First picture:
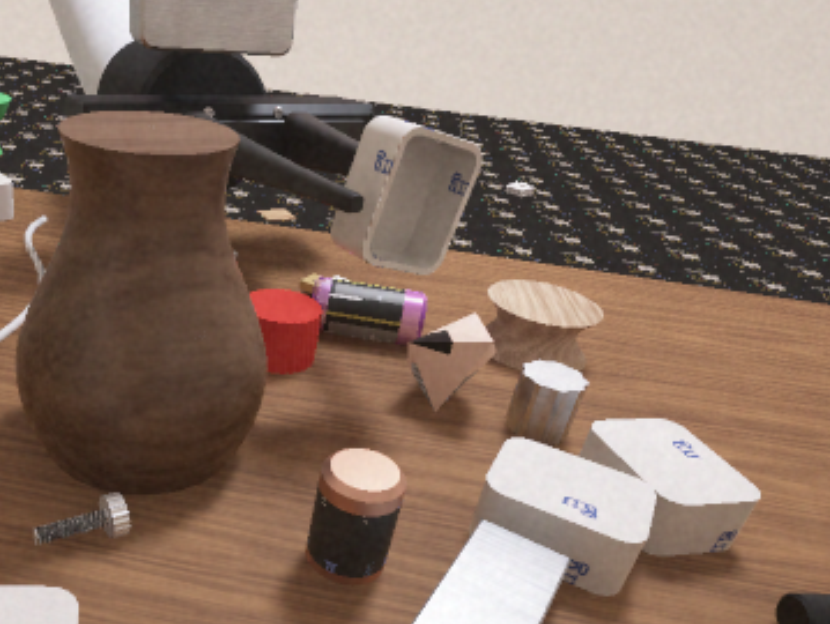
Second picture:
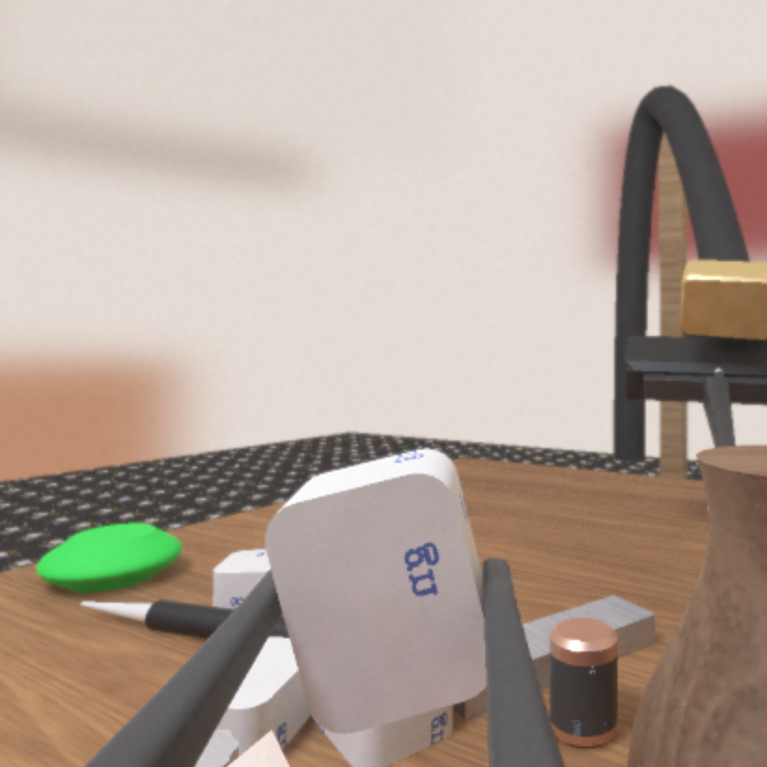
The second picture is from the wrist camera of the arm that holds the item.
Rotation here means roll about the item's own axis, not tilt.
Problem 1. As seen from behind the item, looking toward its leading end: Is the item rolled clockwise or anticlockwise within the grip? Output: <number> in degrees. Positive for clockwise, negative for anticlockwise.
-13.9
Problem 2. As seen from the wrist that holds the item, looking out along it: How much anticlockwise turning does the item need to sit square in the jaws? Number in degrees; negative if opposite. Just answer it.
-13.9
